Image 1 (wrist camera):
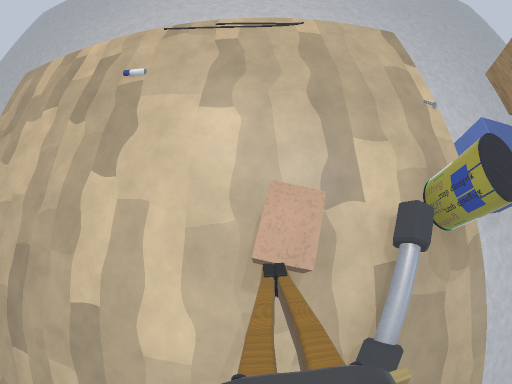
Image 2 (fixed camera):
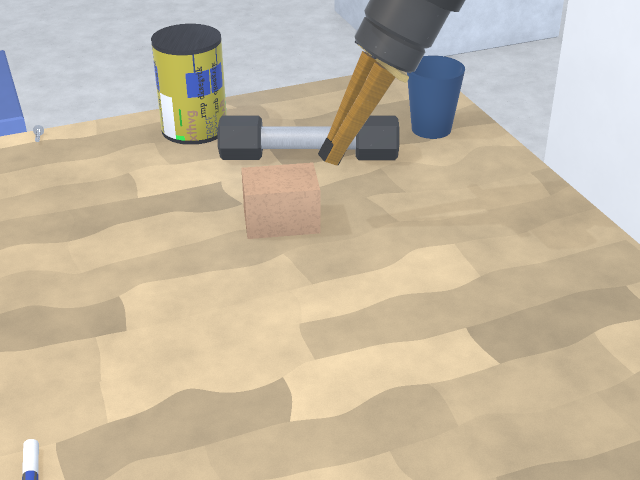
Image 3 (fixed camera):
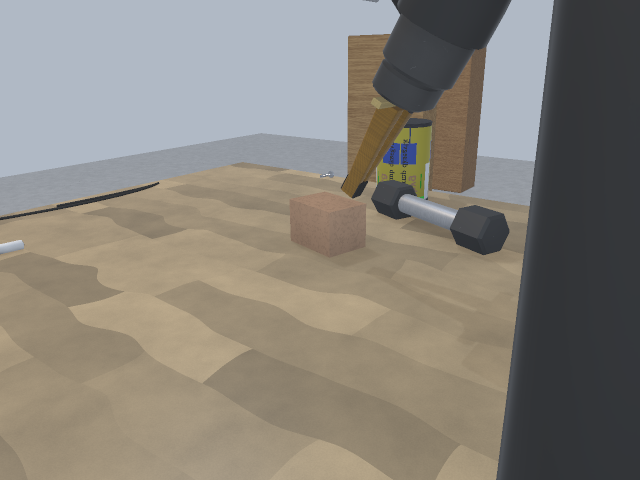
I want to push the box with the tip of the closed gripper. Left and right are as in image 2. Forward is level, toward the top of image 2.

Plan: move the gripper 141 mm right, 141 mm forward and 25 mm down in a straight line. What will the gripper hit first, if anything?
Nothing
